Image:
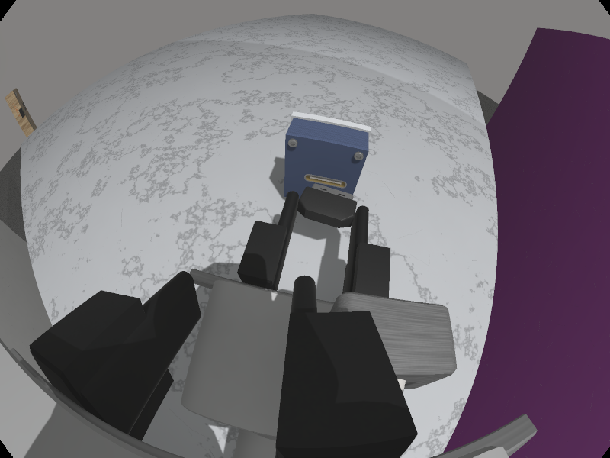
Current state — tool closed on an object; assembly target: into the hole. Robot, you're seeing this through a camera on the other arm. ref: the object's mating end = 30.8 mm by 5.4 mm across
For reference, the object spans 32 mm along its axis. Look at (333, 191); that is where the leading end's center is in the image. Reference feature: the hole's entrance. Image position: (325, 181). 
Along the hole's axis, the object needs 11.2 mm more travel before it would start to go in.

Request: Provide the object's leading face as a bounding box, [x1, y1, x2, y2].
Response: [313, 183, 353, 199]

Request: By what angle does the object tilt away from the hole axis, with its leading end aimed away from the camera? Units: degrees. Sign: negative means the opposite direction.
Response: 13.4

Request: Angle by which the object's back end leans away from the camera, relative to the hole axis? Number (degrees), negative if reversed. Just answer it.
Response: -13.4

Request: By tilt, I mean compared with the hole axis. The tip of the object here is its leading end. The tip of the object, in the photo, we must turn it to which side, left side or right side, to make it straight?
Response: left

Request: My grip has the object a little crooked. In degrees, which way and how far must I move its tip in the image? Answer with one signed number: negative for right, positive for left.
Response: 6.7°

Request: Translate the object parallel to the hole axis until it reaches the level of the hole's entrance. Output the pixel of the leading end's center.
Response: (334, 180)

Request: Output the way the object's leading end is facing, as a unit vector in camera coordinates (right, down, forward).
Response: [0.28, -0.66, 0.70]

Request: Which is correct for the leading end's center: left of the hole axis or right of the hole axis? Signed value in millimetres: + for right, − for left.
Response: 6.9

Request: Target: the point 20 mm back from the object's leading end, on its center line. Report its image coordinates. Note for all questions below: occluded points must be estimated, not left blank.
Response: (327, 207)
